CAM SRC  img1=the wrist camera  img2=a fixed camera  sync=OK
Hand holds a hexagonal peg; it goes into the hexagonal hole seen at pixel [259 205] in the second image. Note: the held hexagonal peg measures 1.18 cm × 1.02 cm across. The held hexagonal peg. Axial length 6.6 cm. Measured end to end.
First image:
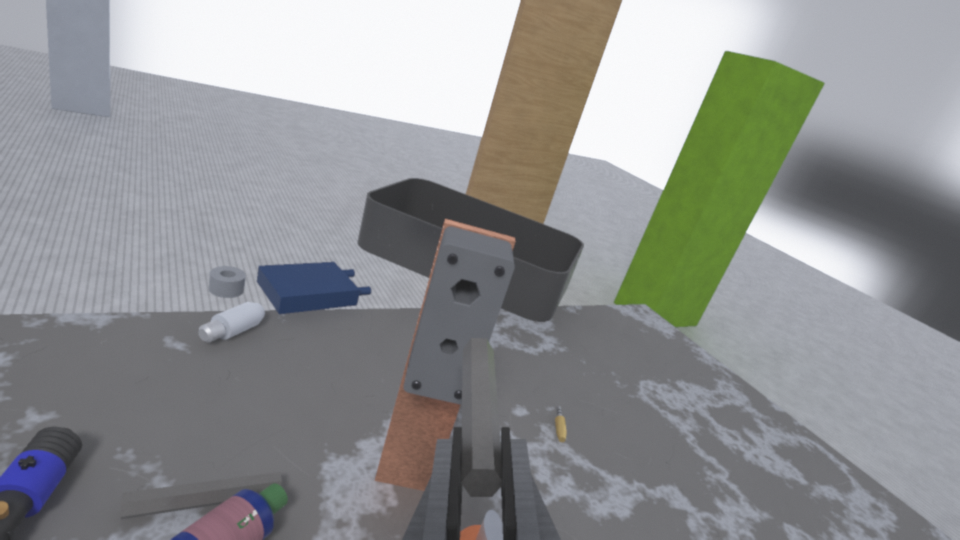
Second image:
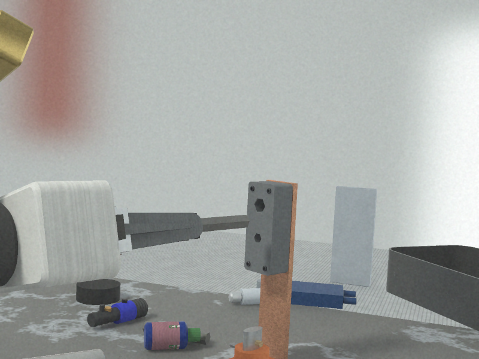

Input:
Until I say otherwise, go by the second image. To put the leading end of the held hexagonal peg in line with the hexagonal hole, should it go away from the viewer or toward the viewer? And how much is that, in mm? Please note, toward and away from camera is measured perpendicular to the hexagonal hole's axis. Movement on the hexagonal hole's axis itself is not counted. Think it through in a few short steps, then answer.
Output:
The second image: tip at (244, 221), hexagonal hole at (259, 205)
The first image: tip at (478, 349), hexagonal hole at (465, 292)
Let g be the gap along the axis, d the offset away from the second image's camera, and s the offset downward in the second image
s ≈ 11.7 mm
In the second image it looks 12.7 mm out along the axis: 0.72 g + 0.7 d - 0.01 s = 12.7
In the first image it looks 6.0 mm across the axis (right is positive): -1.0 d - 0.04 s = 6.0
Solving: g = 24.1 mm, d = -6.5 mm
Answer: 6.5 mm away

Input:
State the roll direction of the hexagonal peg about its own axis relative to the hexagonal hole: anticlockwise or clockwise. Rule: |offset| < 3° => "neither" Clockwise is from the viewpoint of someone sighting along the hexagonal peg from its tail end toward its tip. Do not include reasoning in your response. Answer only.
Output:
Anticlockwise

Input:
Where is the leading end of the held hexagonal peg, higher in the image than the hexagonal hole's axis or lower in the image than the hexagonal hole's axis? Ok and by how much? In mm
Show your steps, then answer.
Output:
Tip at (244, 221), hexagonal hole at (259, 205)
Gap along the axis ≈ 24.1 mm
Pushed straight in, it lands at (265, 219)
Its miss has a component of 14.2 px toward the bottom of the picture
Scale that way ≈ 1.21 px/mm
Offset = 14.2 / 1.21 = 11.7 mm
Answer: 11.7 mm lower
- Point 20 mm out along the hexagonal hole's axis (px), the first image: (464, 316)
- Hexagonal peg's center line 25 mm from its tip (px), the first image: (479, 389)
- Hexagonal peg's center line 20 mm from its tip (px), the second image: (225, 223)
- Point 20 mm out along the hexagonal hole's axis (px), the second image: (241, 206)
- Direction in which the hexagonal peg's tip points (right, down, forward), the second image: [0.73, -0.02, 0.69]
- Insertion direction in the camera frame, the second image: [0.74, -0.02, 0.67]
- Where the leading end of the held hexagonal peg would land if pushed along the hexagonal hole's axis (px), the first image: (478, 318)

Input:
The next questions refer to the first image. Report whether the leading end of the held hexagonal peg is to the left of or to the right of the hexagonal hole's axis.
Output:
Right

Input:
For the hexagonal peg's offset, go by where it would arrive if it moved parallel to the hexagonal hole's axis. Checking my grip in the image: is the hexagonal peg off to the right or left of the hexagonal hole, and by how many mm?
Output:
Right, 5.6 mm
